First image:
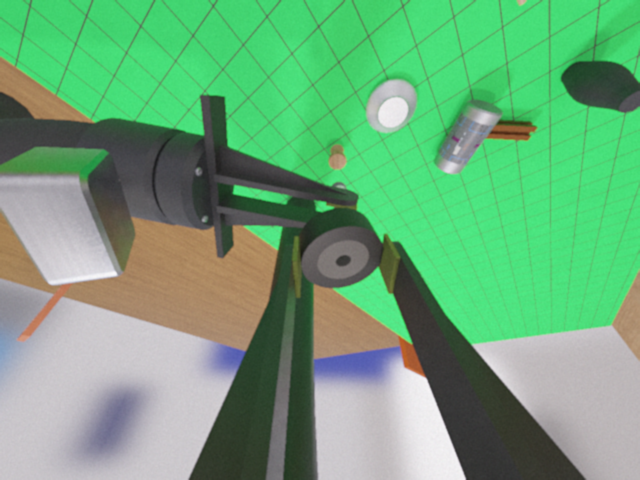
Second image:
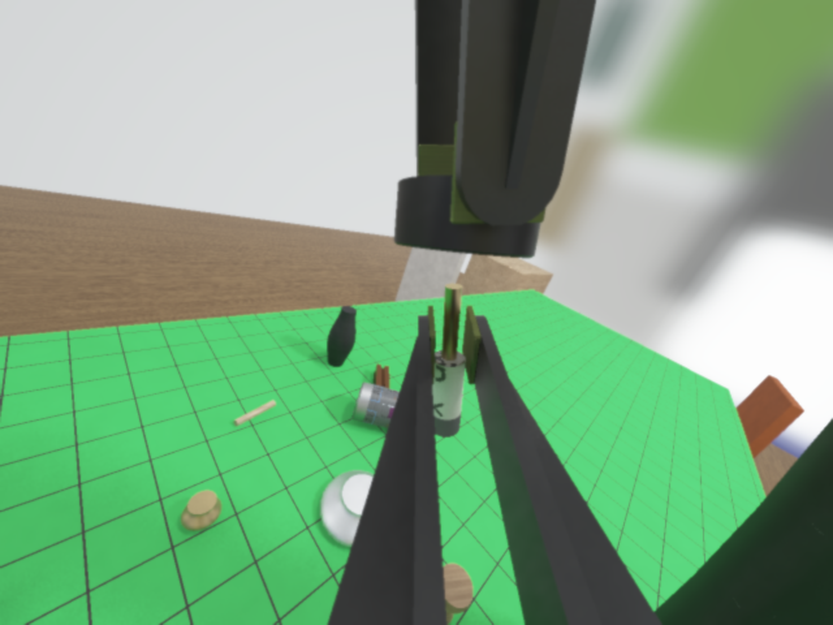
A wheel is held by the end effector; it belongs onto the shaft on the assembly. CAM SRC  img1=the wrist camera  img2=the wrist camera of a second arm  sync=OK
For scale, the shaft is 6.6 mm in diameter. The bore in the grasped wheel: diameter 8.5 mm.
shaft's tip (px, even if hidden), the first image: (348, 227)
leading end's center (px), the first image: (335, 239)
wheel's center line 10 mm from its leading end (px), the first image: (339, 250)
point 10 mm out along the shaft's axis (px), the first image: (350, 235)
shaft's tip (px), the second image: (453, 286)
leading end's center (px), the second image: (462, 250)
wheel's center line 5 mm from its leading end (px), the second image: (464, 234)
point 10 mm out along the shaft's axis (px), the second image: (455, 260)
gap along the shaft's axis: 15.7 mm
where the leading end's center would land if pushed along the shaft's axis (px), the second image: (458, 294)
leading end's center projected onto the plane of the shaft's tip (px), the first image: (333, 226)

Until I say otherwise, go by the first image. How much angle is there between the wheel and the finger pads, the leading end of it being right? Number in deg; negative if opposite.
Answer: -8

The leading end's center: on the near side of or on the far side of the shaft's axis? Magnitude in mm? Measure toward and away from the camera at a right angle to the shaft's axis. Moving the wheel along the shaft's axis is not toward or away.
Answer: 2.9 mm to the near side

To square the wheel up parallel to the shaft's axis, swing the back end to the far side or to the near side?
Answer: near side

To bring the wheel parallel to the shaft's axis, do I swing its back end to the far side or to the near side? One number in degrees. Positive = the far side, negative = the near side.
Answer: -8

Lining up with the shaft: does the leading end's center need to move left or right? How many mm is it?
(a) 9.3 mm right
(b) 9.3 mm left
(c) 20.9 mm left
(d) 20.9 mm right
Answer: a

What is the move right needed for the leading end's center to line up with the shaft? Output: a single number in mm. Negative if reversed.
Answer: +9.3

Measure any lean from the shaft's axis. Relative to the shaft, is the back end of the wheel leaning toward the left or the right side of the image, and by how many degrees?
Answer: Toward the right side, 7 degrees
